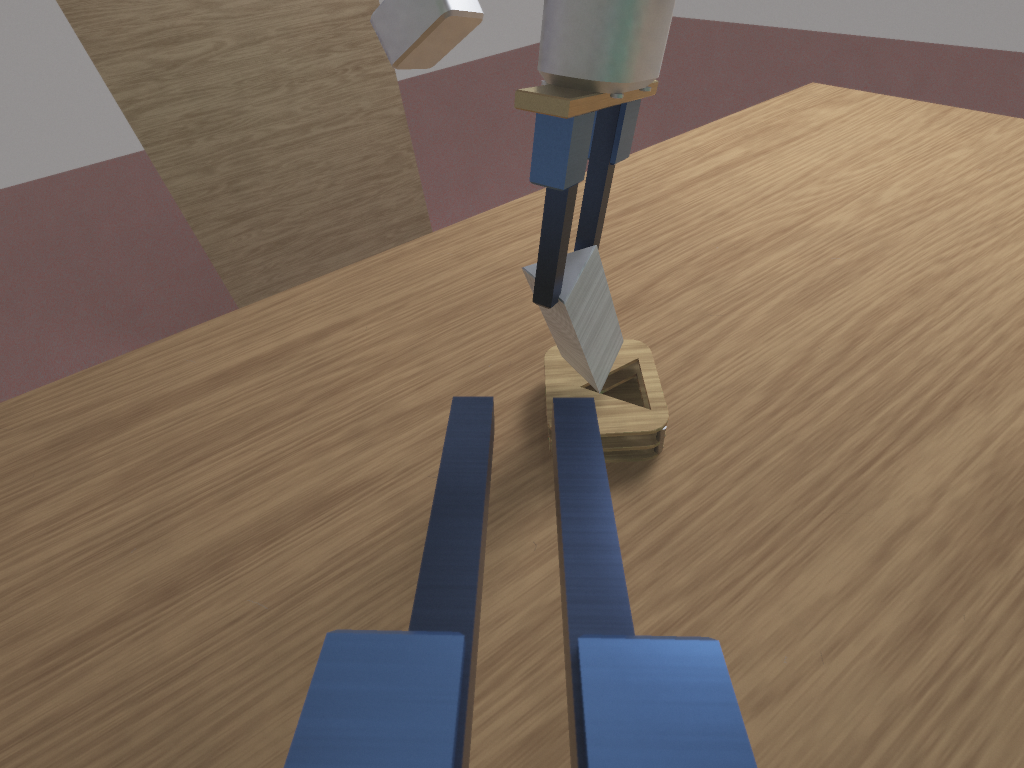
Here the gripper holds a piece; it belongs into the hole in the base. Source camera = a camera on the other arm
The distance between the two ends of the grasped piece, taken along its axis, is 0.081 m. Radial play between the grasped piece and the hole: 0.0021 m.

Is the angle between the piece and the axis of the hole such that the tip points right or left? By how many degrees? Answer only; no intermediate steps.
right, 13°
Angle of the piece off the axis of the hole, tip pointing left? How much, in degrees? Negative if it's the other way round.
-13
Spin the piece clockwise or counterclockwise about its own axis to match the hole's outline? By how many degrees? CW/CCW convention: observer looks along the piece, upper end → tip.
counterclockwise, 30°
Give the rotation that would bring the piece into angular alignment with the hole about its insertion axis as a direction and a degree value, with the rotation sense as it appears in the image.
anticlockwise 30 deg
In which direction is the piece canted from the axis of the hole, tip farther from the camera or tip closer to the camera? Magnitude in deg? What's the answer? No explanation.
farther, 12°
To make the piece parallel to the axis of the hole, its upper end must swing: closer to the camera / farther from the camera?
farther
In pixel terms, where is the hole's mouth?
(622, 384)
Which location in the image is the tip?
(594, 363)
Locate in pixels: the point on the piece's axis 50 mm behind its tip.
(575, 311)
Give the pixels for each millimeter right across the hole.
1.6
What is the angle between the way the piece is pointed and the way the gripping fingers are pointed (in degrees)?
30°
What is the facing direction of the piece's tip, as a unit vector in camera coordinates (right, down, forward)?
[0.34, 0.55, 0.76]
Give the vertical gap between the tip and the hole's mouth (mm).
19 mm
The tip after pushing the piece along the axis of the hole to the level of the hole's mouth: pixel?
(594, 384)
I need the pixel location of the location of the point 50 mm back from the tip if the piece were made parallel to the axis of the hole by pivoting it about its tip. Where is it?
(596, 297)
